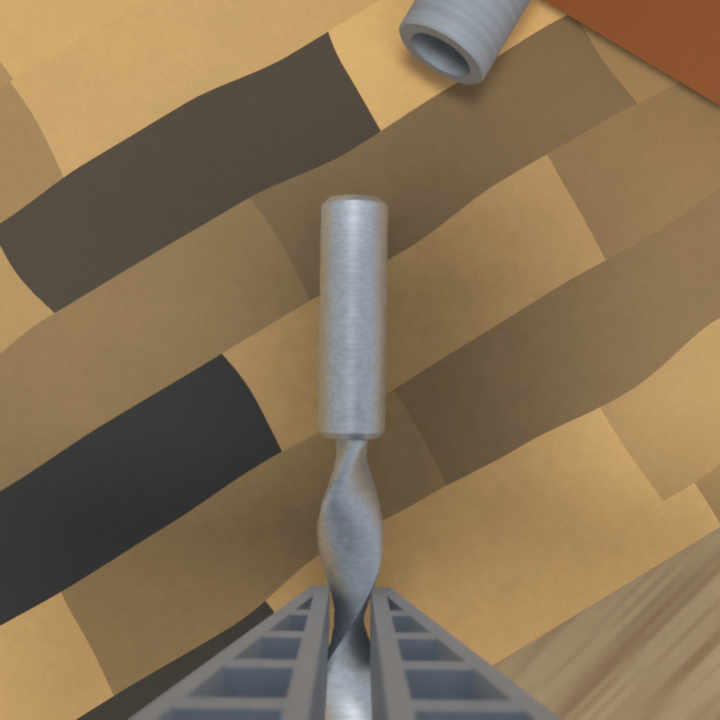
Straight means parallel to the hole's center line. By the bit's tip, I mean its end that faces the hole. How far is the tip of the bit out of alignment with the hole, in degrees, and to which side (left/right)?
30 degrees, left

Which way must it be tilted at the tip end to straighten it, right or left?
right

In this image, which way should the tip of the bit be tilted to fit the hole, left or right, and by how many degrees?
Right, 30 degrees

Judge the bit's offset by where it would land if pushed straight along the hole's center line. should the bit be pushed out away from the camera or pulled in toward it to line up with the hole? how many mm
pushed out away from the camera, 1 mm

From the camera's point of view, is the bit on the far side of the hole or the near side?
The near side

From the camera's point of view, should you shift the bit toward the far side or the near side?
The far side
